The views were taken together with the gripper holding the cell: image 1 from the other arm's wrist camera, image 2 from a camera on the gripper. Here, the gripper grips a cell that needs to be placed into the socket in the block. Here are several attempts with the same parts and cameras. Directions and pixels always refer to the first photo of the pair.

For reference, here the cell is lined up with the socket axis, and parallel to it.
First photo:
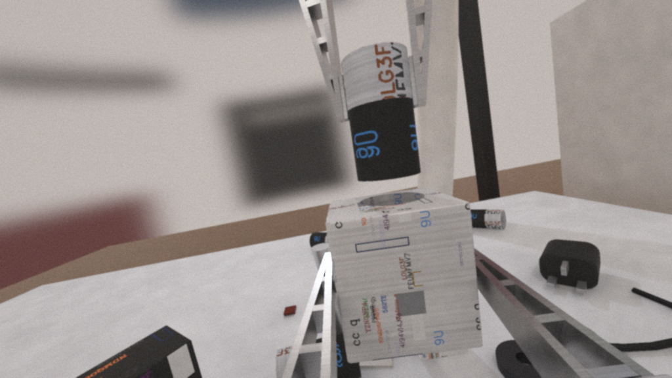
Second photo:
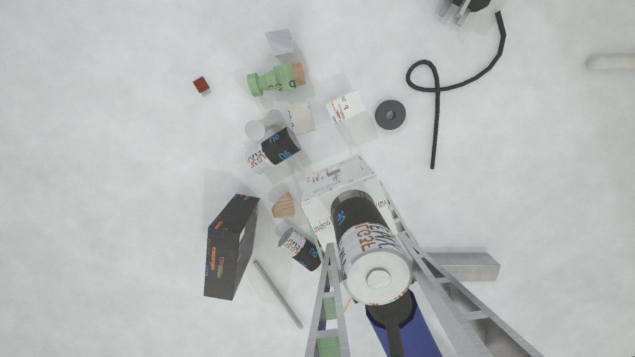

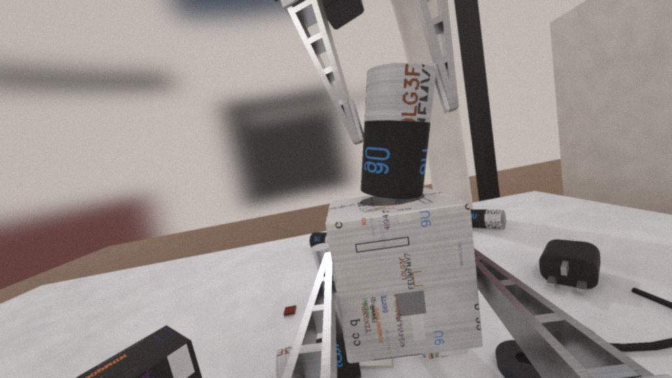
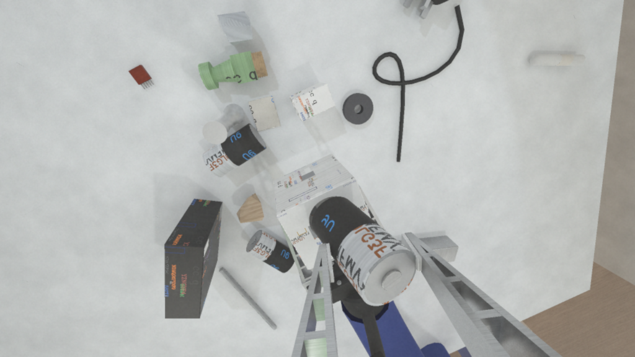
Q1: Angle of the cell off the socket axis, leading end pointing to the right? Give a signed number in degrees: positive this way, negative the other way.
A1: -11

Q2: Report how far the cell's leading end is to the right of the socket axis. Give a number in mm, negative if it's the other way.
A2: 0.2

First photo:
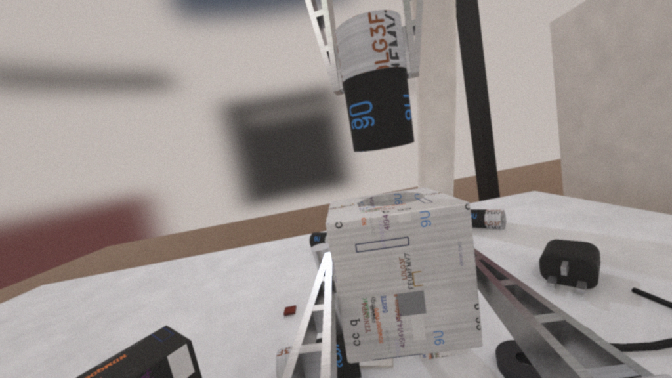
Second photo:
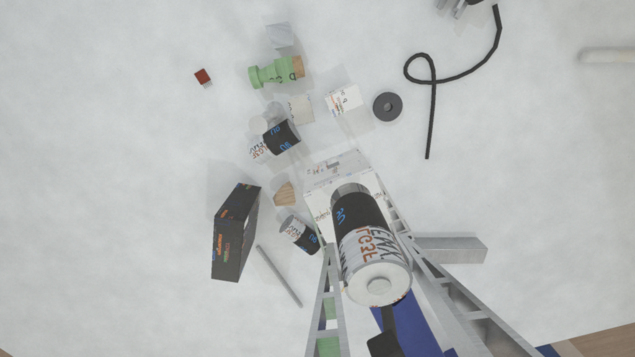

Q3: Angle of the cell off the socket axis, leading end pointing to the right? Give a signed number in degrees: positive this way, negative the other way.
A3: 0

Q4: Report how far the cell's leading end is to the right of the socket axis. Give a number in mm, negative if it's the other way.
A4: -0.7

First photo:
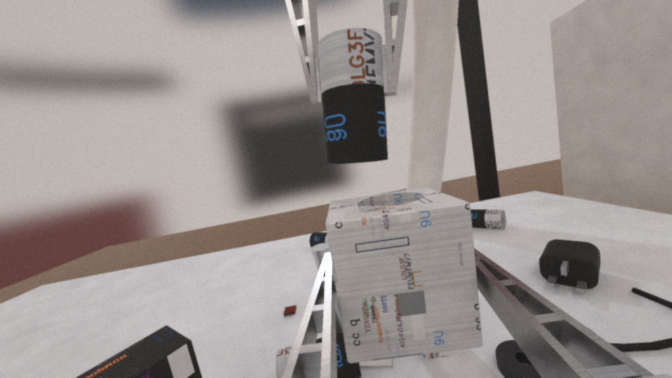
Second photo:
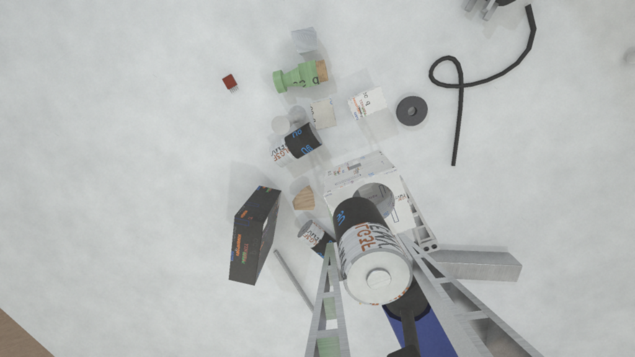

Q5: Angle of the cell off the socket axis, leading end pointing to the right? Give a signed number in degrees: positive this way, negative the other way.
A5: -4

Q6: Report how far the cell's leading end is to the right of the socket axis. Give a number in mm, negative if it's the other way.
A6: -15.5

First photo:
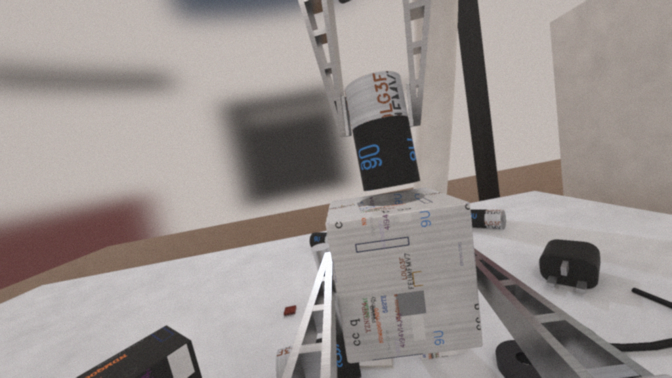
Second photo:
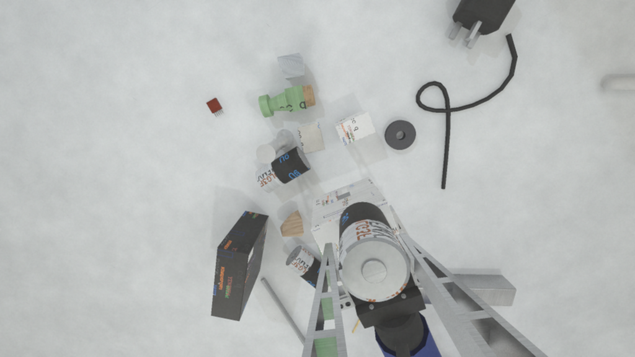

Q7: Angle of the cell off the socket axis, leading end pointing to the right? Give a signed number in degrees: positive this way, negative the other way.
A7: 3

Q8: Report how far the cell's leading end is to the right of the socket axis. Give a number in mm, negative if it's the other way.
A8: 0.9

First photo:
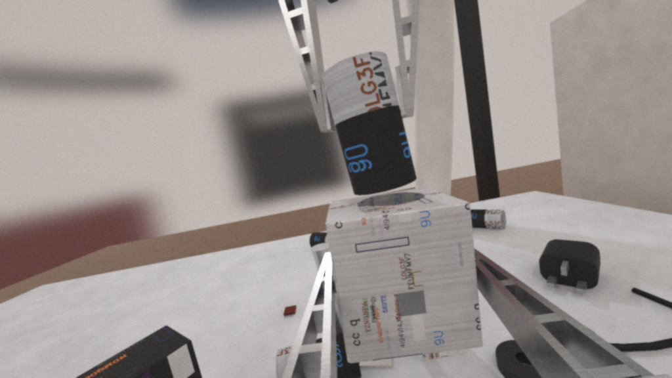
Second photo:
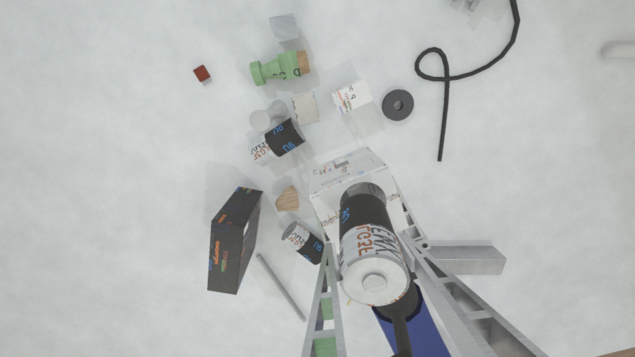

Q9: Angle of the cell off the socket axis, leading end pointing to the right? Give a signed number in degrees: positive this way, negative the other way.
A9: 7

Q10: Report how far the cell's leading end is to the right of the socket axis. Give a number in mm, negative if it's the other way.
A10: -2.6
